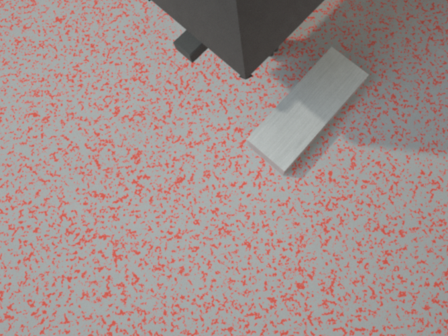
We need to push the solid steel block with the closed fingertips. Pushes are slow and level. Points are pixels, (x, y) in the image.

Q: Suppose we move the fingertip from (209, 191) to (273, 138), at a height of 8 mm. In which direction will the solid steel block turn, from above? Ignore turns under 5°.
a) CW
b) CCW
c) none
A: c
